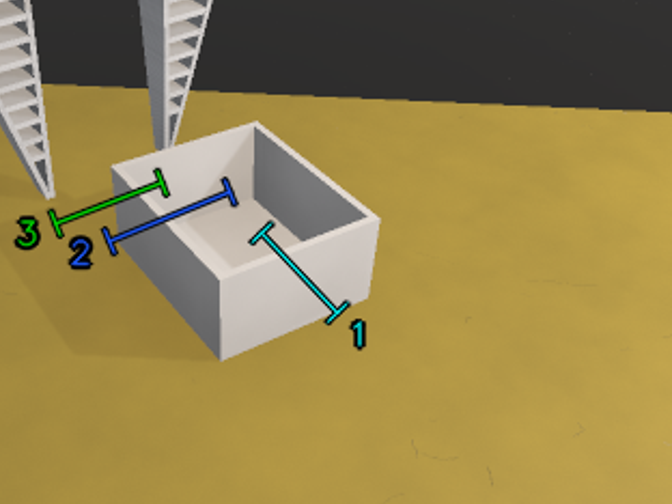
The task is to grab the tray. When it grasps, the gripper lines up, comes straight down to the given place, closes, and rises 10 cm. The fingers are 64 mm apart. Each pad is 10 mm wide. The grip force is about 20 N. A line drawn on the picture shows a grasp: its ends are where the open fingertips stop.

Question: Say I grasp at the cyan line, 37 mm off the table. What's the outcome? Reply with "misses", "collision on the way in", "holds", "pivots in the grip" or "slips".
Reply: holds
